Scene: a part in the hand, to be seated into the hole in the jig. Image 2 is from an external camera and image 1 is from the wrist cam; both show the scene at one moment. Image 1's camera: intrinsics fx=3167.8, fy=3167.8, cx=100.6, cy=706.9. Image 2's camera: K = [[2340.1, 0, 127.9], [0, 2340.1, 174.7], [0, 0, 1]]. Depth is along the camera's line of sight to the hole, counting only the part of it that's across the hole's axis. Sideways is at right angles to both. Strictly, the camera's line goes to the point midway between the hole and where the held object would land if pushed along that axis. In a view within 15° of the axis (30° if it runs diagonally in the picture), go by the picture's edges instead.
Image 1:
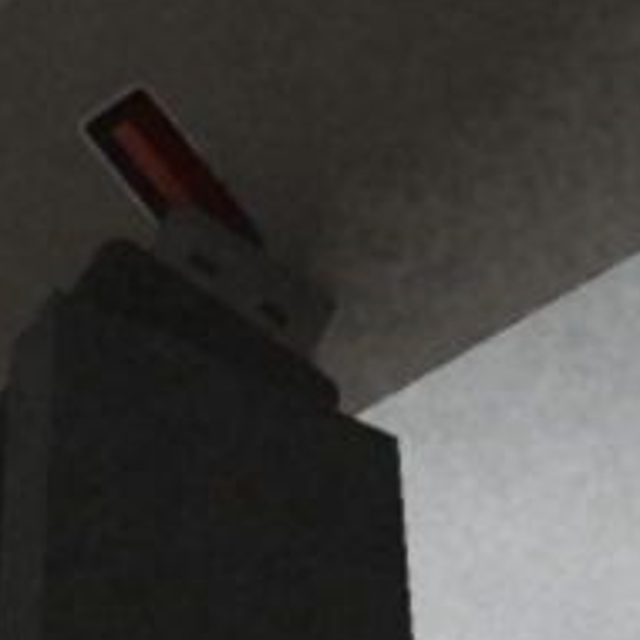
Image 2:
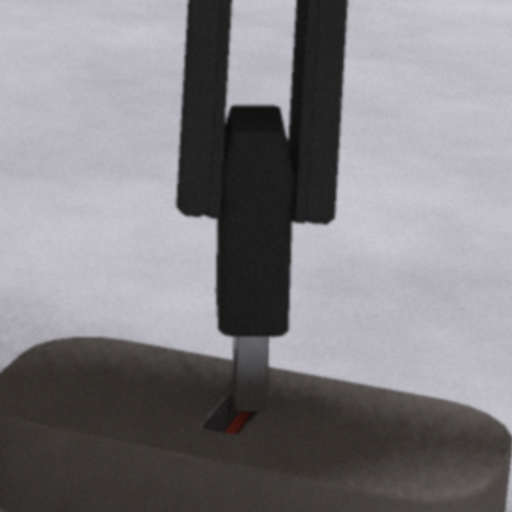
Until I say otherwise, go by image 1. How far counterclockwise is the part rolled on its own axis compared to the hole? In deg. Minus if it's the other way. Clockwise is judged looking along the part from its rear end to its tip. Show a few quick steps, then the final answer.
Across its tip, its midline runs from [163, 219] to [320, 329]
Matched to the hole, that would run from [183, 200] to [300, 347]
So it's rolled about 19° counterclockwise
Final answer: 19

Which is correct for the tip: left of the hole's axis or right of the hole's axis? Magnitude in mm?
right, 6.4 mm

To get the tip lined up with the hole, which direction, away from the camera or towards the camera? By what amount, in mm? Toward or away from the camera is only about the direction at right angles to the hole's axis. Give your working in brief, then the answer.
Image 1: tip at [242, 274], hole at [175, 184]
Image 2: tip at [249, 394], hole at [232, 414]
Let g be the gap along the axis, d the offset away from image 1's camera, and s the offset to the right in image 1
s ≈ 6.4 mm
In image 1 it looks 2.6 mm out along the axis: 0.52 g + 0.85 d - 0.03 s = 2.6
In image 2 it looks 3.0 mm out along the axis: 0.92 g + 0.06 d + 0.4 s = 3.0
Solving: g = 0.3 mm, d = 3.1 mm
Final answer: towards, 3.1 mm

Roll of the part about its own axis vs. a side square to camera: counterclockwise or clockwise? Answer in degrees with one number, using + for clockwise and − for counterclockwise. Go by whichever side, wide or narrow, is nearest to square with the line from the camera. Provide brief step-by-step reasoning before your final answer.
Across its tip, its midline runs from [163, 219] to [320, 329]
Square to the camera, that would run from [158, 227] to [325, 321]
So it's rolled about 6° clockwise
Final answer: 6
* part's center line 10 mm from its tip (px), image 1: [201, 346]
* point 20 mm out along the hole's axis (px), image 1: [81, 343]
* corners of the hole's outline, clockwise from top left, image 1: [80, 126], [141, 84], [269, 242], [207, 281]
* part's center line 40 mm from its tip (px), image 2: [256, 120]
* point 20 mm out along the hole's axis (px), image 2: [243, 277]
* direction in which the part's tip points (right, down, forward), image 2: [-0.01, 0.95, 0.33]
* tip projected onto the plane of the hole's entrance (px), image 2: [249, 396]
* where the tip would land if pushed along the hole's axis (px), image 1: [243, 271]

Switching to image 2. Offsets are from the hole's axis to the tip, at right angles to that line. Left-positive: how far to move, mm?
2.0 mm
